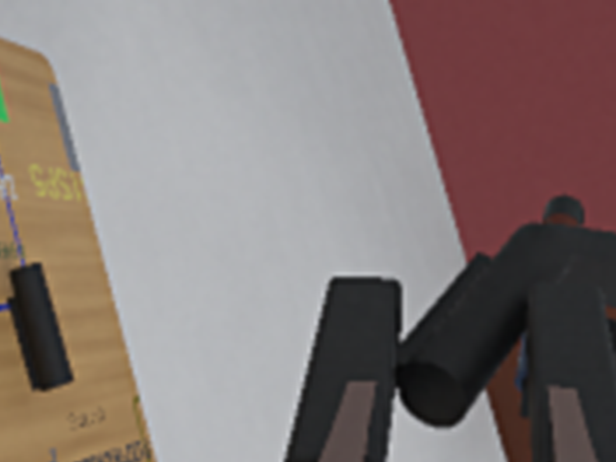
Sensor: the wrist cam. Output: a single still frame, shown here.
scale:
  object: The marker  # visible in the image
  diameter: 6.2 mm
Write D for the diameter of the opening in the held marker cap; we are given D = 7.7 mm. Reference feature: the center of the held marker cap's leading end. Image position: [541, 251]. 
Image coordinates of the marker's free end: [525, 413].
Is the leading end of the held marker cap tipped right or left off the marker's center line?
Right
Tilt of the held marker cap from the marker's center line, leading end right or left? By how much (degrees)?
15° right
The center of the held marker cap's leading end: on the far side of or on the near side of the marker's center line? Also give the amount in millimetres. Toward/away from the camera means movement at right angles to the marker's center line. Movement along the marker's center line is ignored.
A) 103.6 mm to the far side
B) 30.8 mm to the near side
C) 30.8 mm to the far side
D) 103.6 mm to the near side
B
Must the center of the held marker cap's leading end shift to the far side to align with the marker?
Yes
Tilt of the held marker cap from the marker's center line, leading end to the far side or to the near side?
Near side
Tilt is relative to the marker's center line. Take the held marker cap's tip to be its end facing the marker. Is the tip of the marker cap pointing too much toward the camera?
Yes
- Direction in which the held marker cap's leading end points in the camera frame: [0.41, -0.37, 0.83]
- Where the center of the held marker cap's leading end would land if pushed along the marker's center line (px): [542, 244]
